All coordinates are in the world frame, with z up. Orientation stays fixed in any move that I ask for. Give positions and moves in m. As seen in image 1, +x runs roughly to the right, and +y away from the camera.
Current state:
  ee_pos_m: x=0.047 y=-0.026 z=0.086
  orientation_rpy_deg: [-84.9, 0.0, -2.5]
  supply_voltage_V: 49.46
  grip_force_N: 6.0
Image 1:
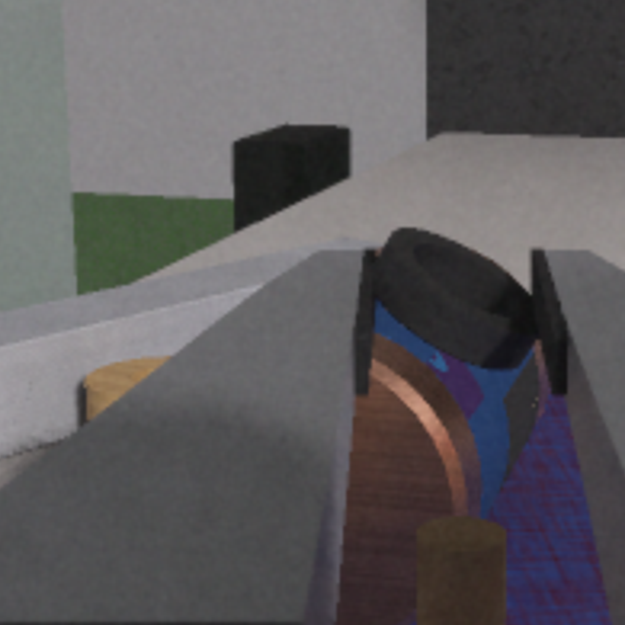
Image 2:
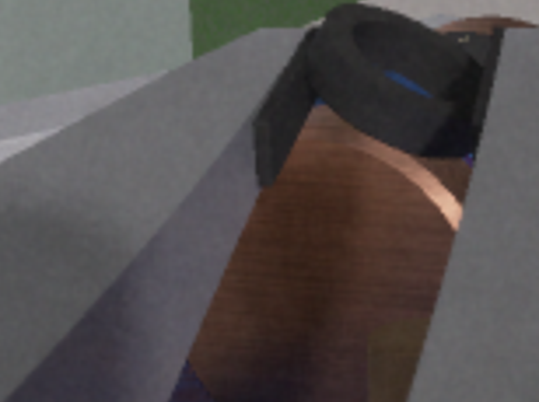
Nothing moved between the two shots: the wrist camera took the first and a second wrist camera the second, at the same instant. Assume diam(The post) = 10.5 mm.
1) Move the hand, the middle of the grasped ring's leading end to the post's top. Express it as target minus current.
x=0.002 y=0.000 z=-0.026
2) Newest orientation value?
[-84.9, 0.0, -2.5]
